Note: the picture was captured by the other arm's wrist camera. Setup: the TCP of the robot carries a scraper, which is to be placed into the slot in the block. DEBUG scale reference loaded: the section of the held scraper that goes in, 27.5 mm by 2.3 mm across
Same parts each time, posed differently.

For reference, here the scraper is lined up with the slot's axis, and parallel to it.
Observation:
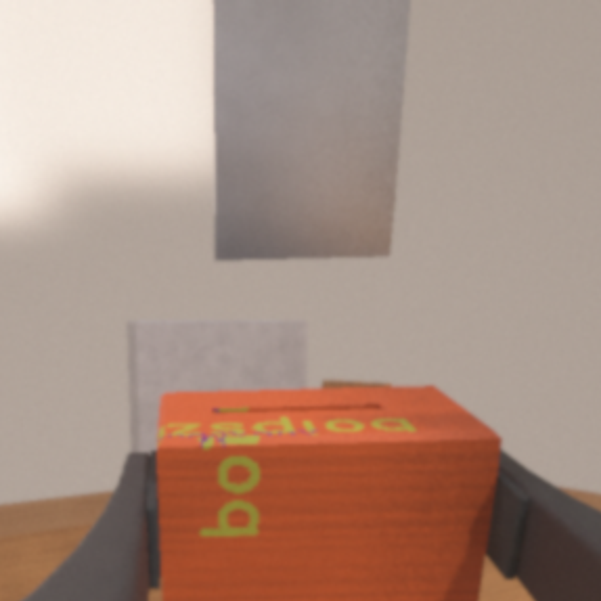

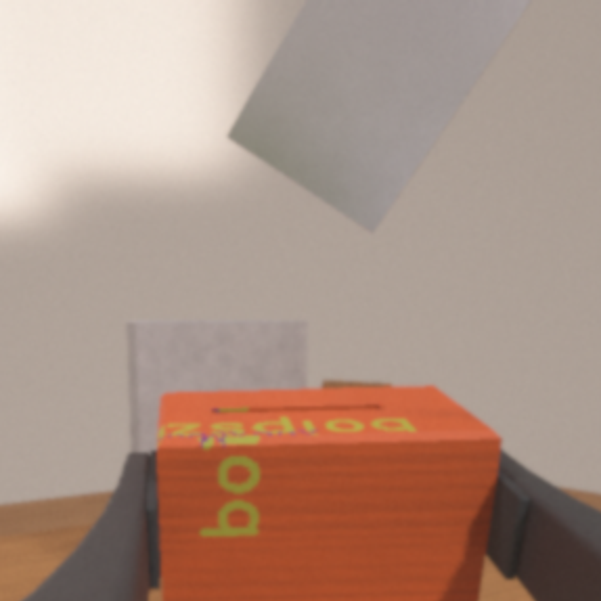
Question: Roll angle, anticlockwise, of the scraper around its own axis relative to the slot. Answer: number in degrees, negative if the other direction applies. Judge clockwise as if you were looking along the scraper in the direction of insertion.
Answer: -18
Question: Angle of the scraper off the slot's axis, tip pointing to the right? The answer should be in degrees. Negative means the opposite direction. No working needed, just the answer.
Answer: -33
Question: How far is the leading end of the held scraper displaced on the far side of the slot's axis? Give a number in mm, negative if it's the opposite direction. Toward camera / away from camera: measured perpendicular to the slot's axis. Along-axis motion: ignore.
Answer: +2.2
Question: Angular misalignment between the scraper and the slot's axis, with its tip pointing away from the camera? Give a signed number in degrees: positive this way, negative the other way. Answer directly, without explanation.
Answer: -9

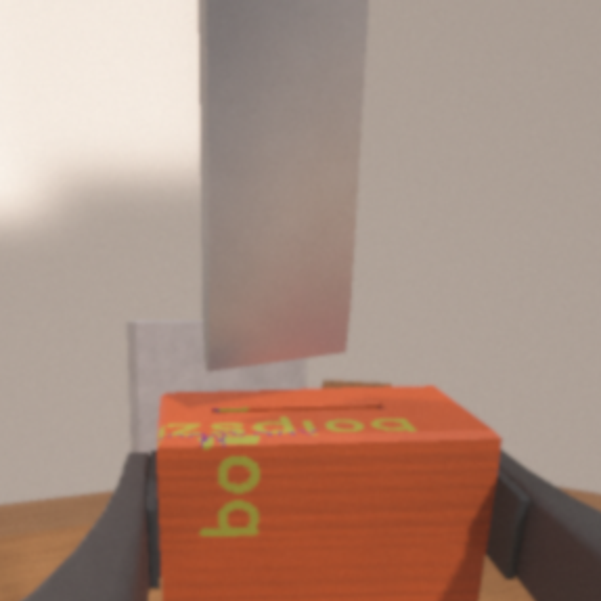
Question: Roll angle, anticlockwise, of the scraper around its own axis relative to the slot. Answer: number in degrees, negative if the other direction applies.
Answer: +27
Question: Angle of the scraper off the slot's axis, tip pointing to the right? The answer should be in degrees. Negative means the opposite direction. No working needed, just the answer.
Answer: 0
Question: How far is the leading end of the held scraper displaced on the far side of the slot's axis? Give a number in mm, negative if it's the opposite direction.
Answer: +0.5
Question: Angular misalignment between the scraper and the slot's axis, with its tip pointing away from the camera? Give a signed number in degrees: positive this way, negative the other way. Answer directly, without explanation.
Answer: 0

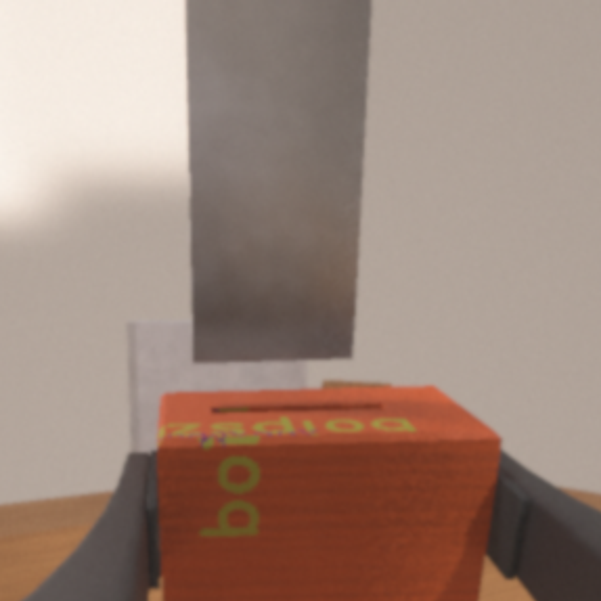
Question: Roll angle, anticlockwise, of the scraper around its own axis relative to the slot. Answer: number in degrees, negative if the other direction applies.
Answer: +1
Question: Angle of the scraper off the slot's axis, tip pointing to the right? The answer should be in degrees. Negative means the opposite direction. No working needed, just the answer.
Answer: 0
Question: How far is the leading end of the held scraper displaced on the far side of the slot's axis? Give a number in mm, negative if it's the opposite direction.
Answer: +4.5
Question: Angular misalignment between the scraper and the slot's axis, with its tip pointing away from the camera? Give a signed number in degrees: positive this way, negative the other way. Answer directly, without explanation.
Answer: -2
